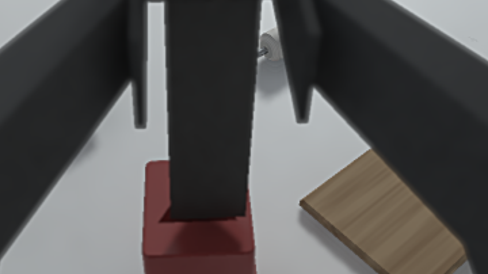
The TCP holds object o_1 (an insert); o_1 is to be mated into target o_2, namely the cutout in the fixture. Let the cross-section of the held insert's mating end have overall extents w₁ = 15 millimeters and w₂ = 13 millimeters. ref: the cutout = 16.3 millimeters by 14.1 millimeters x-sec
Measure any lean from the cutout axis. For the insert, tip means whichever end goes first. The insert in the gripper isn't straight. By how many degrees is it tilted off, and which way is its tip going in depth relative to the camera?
5°, tip away from the camera
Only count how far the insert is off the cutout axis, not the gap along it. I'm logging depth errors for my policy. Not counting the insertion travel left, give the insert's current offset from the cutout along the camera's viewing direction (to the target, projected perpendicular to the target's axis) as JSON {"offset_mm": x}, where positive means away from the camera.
{"offset_mm": -1}
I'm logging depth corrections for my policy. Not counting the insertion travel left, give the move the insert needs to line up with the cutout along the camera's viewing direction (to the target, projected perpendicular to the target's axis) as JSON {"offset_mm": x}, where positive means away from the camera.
{"offset_mm": 1}
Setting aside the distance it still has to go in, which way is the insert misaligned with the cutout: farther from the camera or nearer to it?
Nearer
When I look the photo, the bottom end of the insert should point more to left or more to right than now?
right
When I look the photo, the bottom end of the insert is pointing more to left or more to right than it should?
left
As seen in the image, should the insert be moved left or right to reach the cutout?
Left
